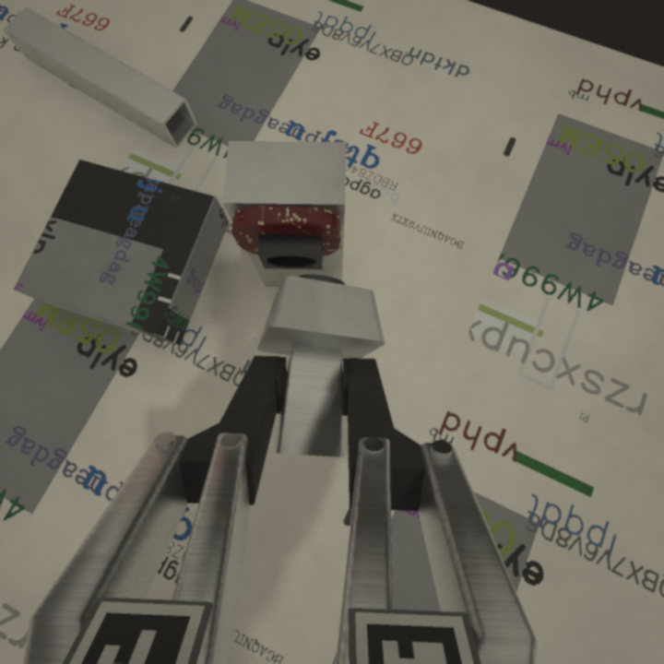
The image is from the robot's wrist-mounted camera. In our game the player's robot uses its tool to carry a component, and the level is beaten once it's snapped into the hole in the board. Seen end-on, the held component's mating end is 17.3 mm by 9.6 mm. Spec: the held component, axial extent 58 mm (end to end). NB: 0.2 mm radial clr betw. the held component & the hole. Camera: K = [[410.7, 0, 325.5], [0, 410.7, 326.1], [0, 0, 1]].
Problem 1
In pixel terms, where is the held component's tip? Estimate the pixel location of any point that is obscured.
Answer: (321, 280)

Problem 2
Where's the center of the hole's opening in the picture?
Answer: (291, 262)

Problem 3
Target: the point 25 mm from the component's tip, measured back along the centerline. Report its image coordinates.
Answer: (316, 351)

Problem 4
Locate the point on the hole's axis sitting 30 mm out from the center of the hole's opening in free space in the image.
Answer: (287, 345)

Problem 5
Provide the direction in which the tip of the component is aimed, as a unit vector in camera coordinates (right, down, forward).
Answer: [0.07, -0.95, 0.29]

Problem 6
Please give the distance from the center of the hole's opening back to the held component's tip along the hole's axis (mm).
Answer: 7.1

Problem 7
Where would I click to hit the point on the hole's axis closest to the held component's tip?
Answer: (290, 281)

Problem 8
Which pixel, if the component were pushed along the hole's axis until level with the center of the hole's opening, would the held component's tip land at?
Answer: (322, 261)

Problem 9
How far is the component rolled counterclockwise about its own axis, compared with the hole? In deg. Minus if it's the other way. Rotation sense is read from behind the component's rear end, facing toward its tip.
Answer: -16.3

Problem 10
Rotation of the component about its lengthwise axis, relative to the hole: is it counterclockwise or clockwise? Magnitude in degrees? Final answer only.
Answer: 16.3° clockwise

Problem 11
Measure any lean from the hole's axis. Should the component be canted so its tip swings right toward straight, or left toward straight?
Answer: Left

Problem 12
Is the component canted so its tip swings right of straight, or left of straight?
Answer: Right

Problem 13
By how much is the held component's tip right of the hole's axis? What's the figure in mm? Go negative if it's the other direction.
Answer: 10.8

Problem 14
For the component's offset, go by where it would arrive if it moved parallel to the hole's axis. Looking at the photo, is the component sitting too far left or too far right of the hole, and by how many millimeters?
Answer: Too far right, 10.8 mm

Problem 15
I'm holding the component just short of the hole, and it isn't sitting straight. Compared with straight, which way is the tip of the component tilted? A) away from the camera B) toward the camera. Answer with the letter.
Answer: A

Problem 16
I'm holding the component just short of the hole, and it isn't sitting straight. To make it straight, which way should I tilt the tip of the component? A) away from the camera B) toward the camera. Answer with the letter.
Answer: B

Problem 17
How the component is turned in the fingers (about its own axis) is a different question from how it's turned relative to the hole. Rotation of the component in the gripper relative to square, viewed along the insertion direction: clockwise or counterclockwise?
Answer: Clockwise

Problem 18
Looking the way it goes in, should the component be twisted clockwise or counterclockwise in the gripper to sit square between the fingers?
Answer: It should be twisted counterclockwise in the gripper.

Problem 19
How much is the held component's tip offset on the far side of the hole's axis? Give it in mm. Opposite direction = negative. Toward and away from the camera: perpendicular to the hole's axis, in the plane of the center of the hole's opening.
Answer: -1.8

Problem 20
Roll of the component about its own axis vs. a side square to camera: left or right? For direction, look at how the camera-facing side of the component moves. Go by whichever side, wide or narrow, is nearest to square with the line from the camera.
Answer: Right

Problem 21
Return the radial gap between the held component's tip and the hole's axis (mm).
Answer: 10.9
